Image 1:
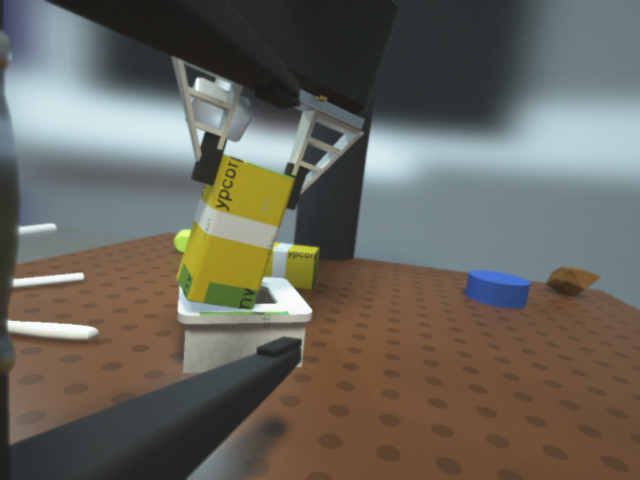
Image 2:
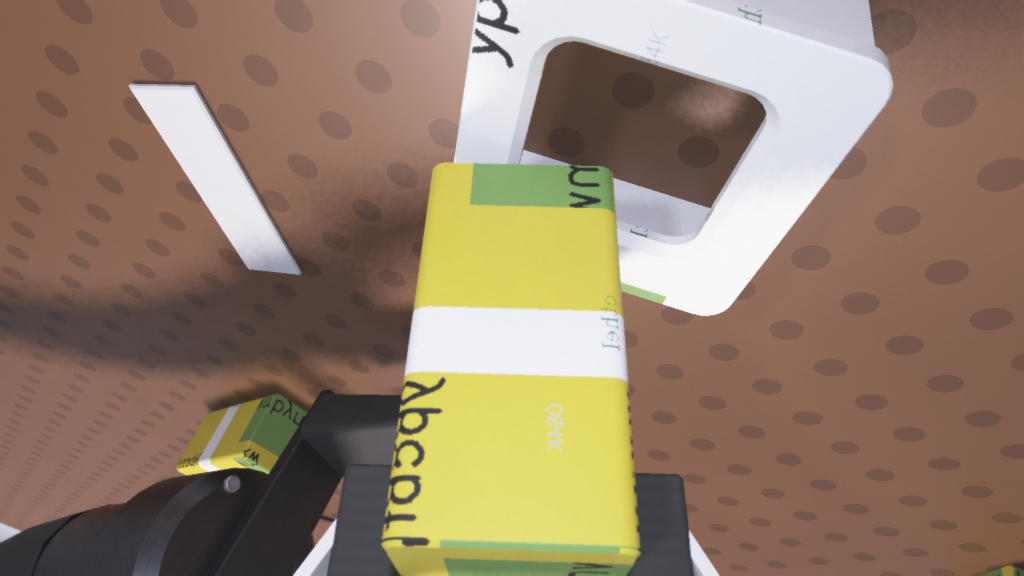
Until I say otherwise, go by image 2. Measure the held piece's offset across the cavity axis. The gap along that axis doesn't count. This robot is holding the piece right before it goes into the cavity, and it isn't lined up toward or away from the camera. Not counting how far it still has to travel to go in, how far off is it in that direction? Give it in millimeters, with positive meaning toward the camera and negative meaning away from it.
-17 mm

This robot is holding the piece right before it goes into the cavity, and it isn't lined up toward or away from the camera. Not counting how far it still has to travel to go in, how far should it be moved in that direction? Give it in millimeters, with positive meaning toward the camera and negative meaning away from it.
+17 mm

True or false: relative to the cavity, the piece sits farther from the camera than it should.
True

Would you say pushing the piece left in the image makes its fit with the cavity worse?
Yes

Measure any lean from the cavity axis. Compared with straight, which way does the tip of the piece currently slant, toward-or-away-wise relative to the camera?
Toward the camera

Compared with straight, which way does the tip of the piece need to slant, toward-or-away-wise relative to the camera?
Away from the camera

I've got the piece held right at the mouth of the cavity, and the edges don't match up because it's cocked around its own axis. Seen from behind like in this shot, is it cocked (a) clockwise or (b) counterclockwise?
b

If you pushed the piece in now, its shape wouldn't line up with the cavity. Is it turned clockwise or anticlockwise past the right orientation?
It's turned anticlockwise past it.

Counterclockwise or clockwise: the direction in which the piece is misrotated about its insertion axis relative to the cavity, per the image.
counterclockwise

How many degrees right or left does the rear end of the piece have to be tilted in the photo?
13° left.

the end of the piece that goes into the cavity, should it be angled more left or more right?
right

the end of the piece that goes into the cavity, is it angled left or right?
left
